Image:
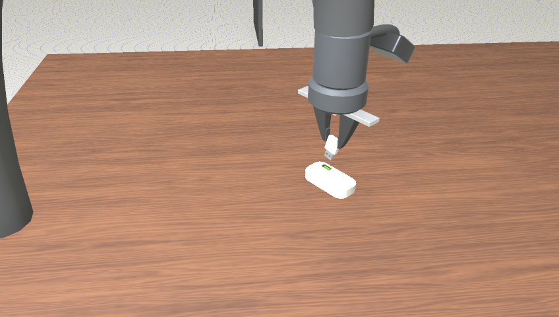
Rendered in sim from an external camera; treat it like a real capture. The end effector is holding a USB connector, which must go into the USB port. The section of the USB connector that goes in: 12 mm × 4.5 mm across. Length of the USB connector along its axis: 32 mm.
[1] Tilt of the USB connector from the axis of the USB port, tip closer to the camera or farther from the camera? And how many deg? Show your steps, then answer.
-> If it were straight, the USB connector would be seen about 57° from end-on
It's seen about 54° from end-on
Its top leans 57 - 54 = 3° closer to the camera, so its tip points farther from the camera
So: Farther, 3°
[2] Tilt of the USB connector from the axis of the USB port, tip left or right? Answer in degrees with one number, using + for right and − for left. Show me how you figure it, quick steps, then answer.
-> Tip at (328, 157)
30 mm back along its center line: (334, 139)
If it were straight, that would be at (329, 138)
The difference has a component of 4.6 px right
At about 0.77 px/mm, that's 4.6 / 0.77 = 6.0 mm
Its top leans asin(6.0 / 30) = 12° that way, so its tip points left
So: -12
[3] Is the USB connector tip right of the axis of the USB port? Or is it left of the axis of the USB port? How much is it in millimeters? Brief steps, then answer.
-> Tip at (328, 157), USB port at (326, 167)
Gap along the axis ≈ 10.0 mm
Pushed straight in, it lands at (327, 163)
Its miss has a component of 0.8 px right
Scale that way ≈ 0.75 px/mm
Offset = 0.8 / 0.75 = 1.1 mm
So: Right, 1.1 mm
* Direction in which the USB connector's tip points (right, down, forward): [-0.20, 0.77, 0.61]
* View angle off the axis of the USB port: 56°
